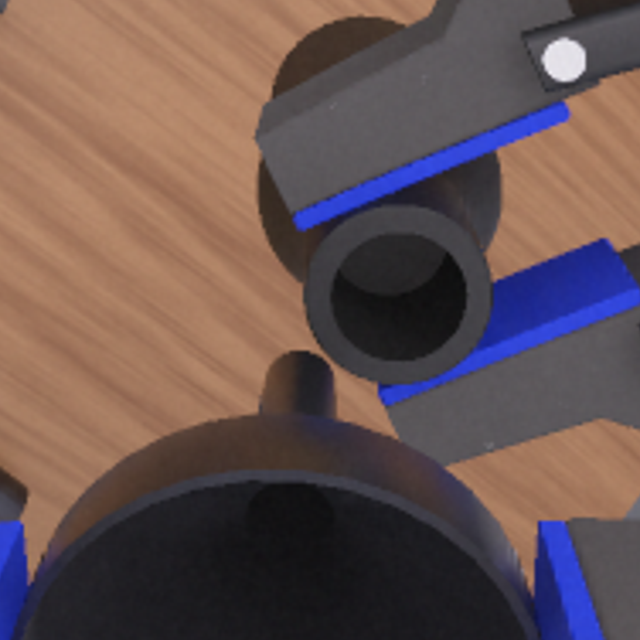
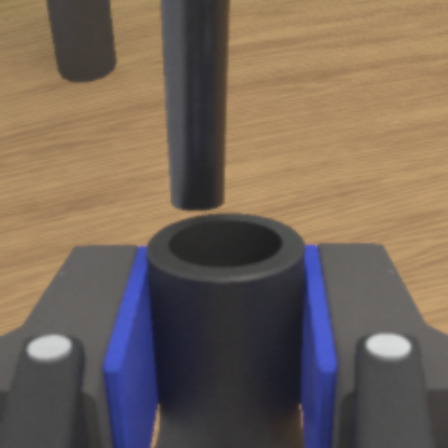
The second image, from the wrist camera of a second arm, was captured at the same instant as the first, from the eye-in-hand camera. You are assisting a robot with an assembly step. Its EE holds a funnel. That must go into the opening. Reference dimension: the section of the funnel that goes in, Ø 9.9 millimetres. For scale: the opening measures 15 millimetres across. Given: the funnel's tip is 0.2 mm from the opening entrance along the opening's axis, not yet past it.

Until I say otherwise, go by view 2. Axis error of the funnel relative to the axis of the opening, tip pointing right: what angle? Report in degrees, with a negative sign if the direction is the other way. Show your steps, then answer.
Tip at (197, 201)
20 mm back along its center line: (195, 68)
If it were straight, that would be at (193, 68)
The difference has a component of 2.1 px right
At about 7.25 px/mm, that's 2.1 / 7.25 = 0.3 mm
Its rear end leans asin(0.3 / 20) = 1° that way, so its tip points left
So: -1

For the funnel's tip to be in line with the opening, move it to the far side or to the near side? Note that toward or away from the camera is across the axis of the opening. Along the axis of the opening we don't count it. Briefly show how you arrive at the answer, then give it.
View 2: tip at (197, 201), opening at (225, 242)
View 1: tip at (300, 383), opening at (399, 297)
Let g be the gap along the axis, d the offset away from view 2's camera, and s the offset to the right in view 2
s ≈ -3.7 mm
In view 2 it looks 6.1 mm out along the axis: 0.91 g + 0.41 d + 0.01 s = 6.1
In view 1 it looks -12.5 mm across the axis (right is positive): -0.95 d - 0.3 s = -12.5
Solving: g = 0.3 mm, d = 14.3 mm
So: near side
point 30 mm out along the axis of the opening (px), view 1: (415, 393)
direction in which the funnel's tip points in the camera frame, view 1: [0.00, -0.53, 0.85]
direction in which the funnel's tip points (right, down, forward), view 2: [-0.02, 0.86, 0.50]
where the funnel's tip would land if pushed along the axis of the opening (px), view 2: (197, 203)
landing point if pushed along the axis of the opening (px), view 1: (300, 382)

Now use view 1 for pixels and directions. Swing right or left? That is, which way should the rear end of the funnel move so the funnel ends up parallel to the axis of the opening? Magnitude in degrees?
right, 1°

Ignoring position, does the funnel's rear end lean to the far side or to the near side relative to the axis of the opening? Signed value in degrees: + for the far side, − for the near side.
0
